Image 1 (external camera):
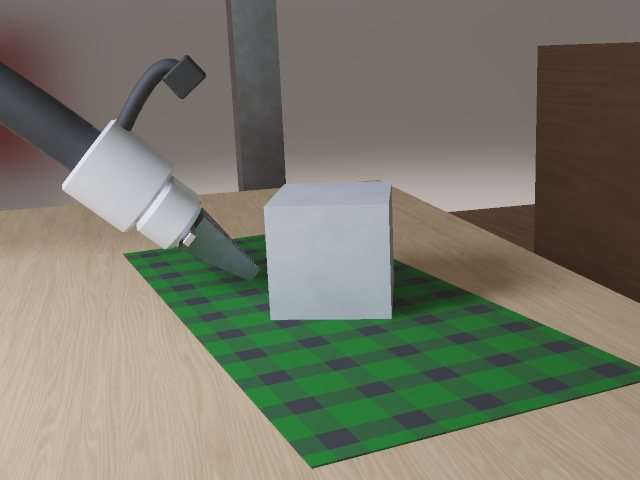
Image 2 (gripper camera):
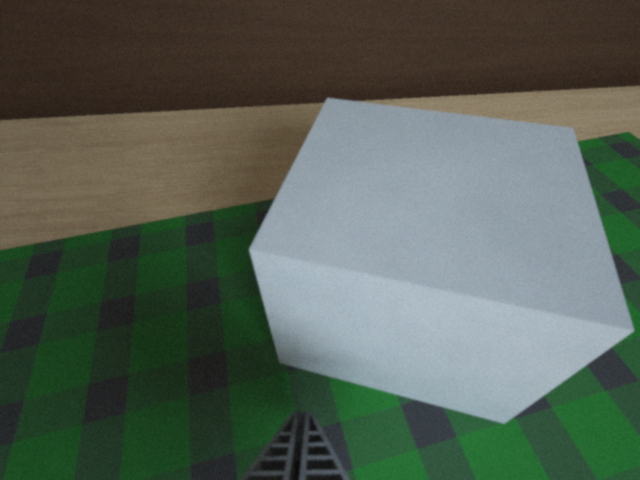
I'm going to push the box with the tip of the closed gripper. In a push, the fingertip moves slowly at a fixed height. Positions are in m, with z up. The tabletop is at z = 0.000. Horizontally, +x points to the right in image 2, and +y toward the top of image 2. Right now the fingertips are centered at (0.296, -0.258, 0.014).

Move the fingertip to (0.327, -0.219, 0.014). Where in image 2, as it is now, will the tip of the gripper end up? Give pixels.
(369, 338)

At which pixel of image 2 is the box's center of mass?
(413, 255)

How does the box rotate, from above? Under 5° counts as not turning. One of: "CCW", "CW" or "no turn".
no turn
